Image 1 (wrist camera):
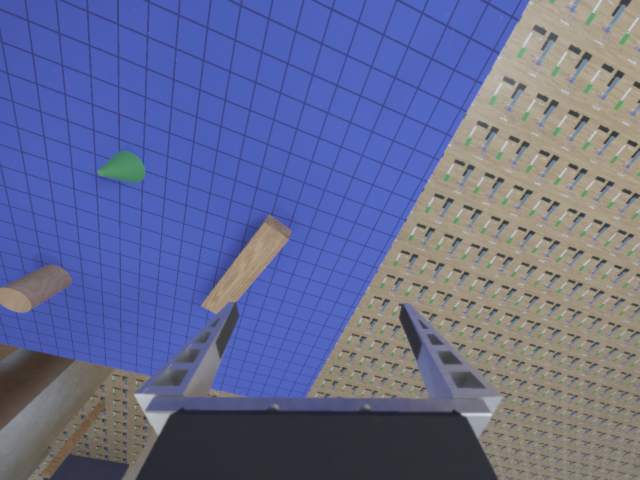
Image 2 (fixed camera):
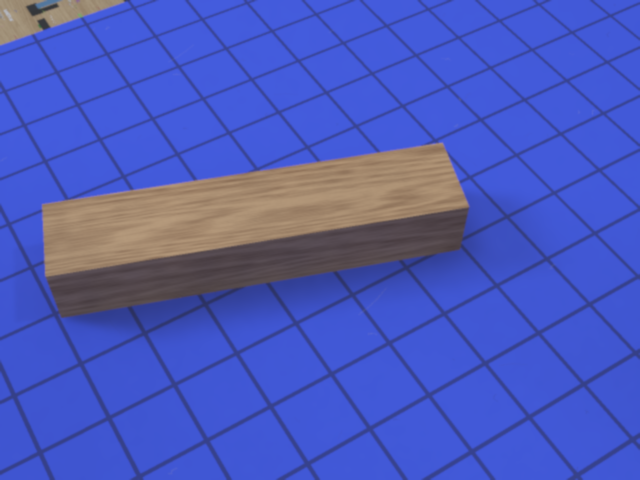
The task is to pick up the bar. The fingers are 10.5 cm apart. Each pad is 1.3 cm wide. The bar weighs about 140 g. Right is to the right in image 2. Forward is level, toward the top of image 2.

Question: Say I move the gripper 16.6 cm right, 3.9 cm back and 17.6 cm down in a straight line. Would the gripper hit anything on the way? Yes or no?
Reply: Yes
